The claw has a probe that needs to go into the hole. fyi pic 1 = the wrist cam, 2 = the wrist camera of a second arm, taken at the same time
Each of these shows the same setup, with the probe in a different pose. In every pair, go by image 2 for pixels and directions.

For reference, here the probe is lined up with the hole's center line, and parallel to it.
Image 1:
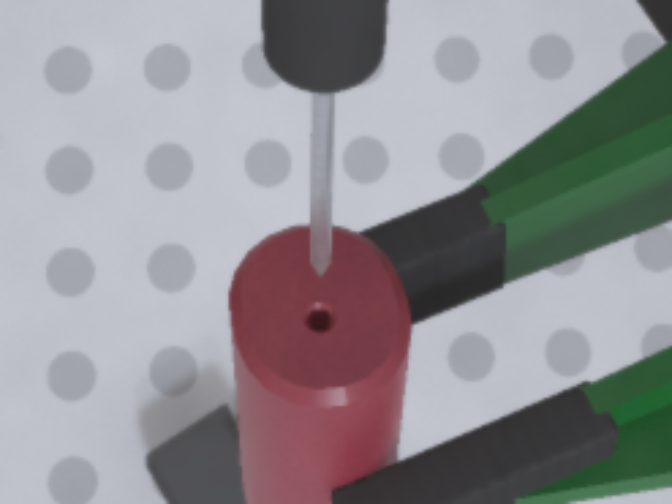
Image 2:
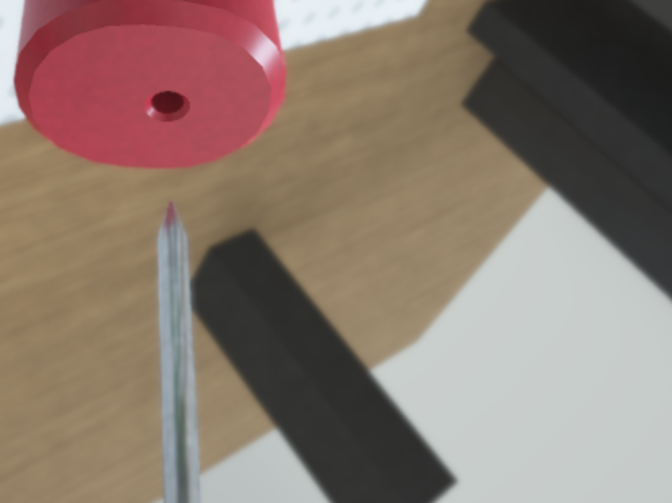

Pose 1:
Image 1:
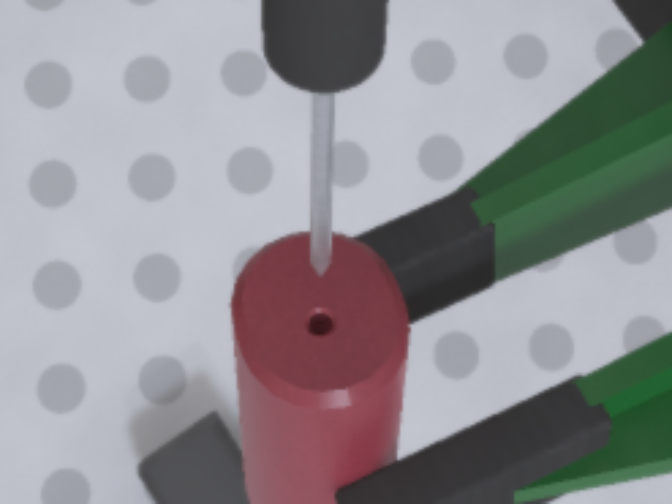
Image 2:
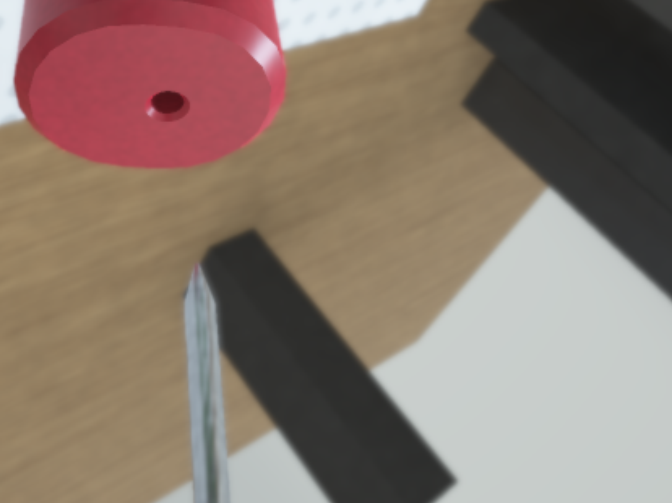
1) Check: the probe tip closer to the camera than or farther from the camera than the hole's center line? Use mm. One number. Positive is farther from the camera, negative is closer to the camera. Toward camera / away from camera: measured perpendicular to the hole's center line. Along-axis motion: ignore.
+0.8

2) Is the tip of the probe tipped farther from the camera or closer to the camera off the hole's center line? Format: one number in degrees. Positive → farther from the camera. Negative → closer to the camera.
0

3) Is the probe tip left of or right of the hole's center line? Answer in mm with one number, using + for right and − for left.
+1.4

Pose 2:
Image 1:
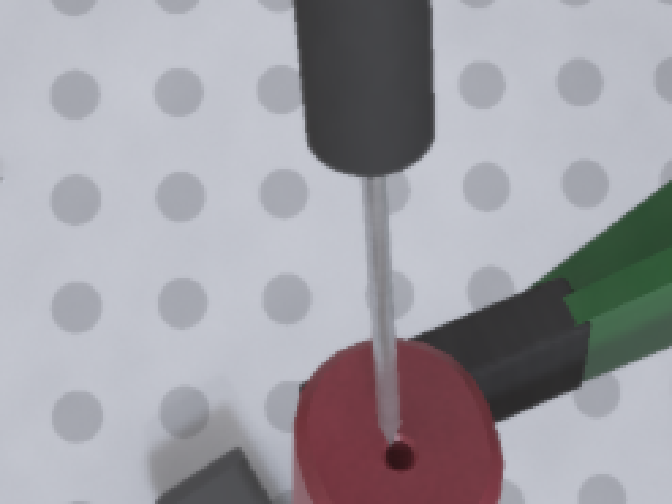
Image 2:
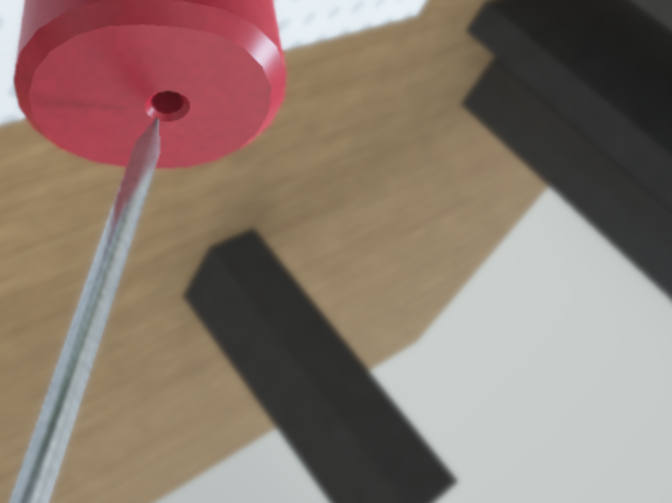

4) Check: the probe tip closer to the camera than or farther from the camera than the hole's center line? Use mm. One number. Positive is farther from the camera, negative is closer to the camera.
+0.5

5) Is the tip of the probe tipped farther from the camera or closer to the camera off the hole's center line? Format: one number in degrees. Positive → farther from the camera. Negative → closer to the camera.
+1

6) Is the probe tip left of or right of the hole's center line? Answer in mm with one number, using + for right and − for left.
-0.8
